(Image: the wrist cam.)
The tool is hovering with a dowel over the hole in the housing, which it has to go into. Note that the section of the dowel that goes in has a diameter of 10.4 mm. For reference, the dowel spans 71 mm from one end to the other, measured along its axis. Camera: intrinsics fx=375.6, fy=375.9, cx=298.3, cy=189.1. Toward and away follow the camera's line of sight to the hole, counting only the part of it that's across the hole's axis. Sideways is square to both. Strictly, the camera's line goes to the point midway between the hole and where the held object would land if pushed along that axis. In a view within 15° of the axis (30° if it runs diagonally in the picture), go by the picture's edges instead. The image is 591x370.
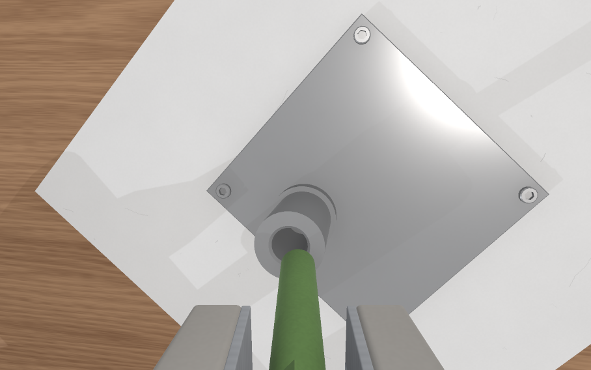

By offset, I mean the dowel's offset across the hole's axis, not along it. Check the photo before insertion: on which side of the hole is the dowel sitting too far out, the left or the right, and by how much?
The right, 5 mm
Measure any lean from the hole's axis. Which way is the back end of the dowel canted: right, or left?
It's canted right.
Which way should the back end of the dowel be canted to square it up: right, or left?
It should be canted left.
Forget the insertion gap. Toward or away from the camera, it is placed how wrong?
Too far away from the camera
